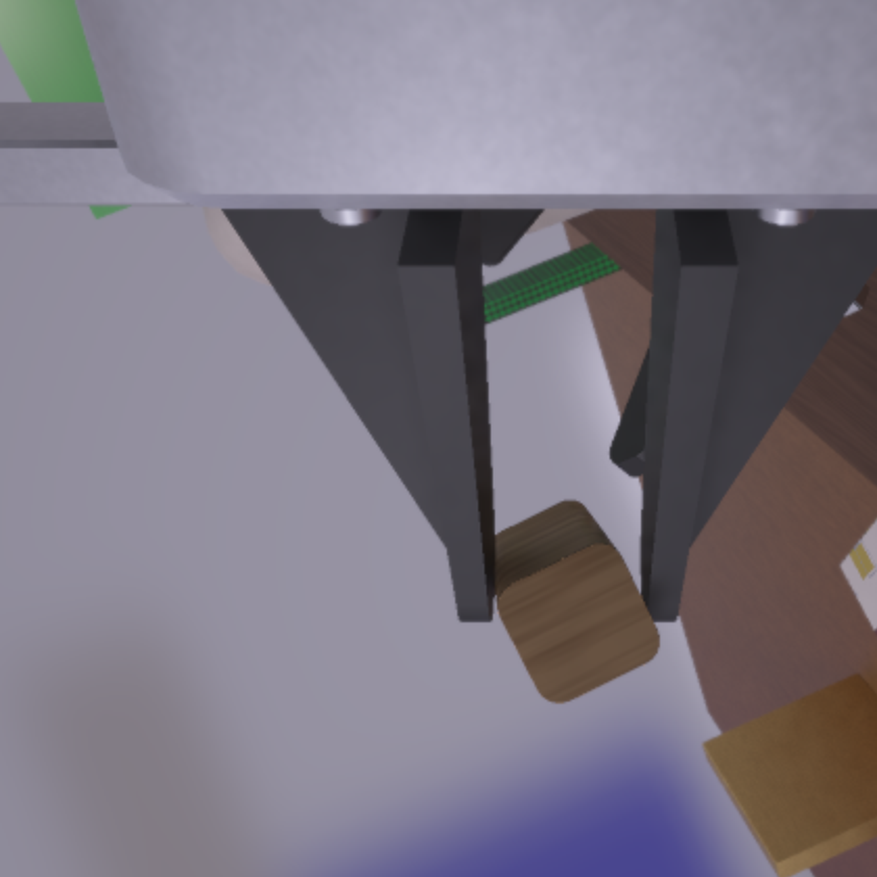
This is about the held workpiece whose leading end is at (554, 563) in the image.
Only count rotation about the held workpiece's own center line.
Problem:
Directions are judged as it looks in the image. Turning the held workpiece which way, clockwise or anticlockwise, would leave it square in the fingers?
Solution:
clockwise
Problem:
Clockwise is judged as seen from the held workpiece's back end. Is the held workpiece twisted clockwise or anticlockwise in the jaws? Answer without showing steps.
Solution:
anticlockwise
